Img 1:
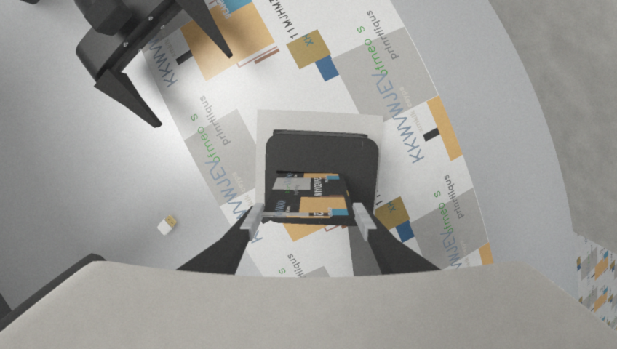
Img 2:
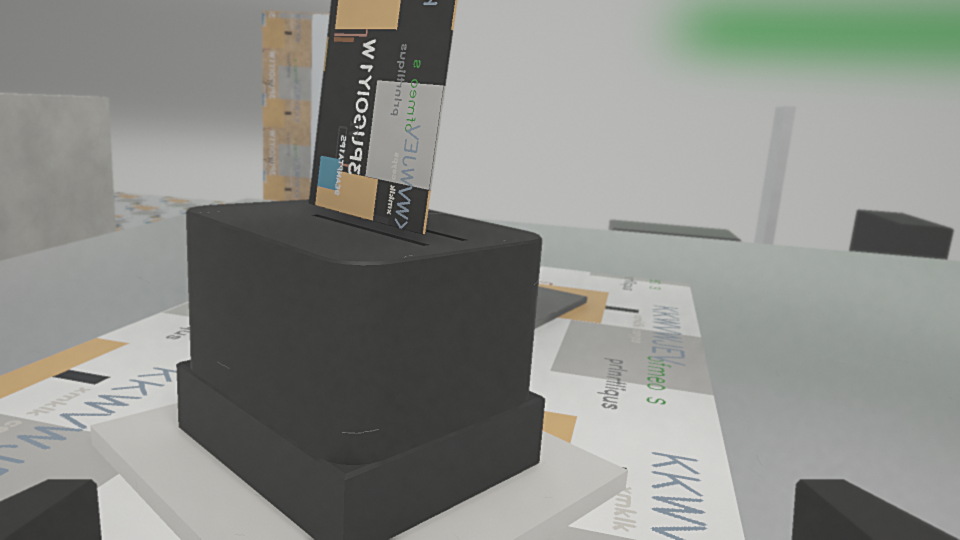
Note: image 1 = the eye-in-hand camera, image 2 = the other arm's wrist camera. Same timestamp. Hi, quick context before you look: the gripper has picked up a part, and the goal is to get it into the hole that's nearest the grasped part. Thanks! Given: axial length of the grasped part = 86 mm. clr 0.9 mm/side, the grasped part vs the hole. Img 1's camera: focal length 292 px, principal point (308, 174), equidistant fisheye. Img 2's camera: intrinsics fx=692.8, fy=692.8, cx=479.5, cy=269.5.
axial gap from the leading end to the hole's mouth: 3 mm
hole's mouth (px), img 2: (365, 228)
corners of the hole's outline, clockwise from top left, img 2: (310, 215), (318, 214), (430, 244), (423, 245)
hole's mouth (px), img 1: (308, 173)
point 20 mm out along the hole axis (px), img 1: (308, 178)

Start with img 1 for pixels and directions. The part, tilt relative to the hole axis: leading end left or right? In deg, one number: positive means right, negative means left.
1

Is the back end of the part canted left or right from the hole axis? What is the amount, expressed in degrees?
1 degree left

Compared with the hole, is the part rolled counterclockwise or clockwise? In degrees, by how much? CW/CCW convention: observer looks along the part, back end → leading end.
3 degrees counterclockwise

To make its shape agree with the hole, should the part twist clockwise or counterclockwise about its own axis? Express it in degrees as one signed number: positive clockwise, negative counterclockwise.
3
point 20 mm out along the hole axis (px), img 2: (367, 162)

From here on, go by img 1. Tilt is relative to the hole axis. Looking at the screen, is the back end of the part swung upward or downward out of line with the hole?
downward
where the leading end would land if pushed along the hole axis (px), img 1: (310, 173)

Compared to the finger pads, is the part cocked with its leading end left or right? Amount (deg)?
1 degree right

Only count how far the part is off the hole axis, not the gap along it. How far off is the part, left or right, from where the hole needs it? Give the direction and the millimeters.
2 mm right
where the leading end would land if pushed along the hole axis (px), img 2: (361, 227)
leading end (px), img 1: (310, 173)
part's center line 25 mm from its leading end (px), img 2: (372, 135)
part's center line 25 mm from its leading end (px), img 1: (310, 183)

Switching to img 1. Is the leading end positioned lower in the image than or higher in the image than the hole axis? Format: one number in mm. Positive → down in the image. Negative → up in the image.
0
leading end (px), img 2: (362, 217)
